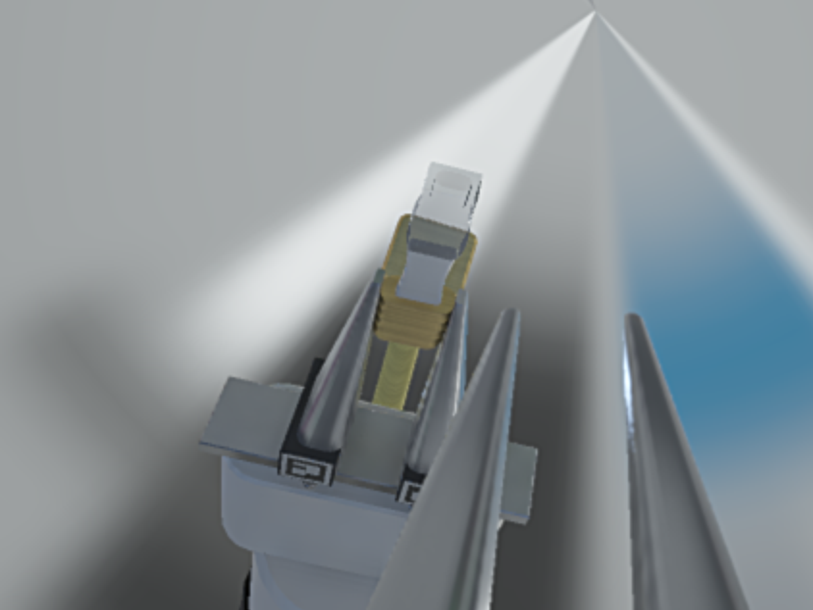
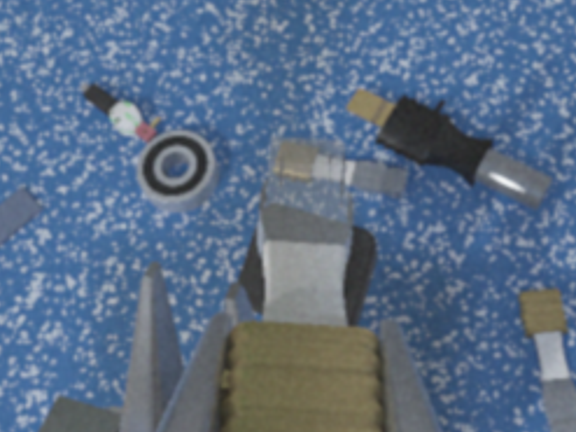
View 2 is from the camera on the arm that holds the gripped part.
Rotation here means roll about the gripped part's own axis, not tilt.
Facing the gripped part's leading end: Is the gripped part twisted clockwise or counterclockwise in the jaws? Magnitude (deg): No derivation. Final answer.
counterclockwise, 2 degrees

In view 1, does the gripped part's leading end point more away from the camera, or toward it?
toward
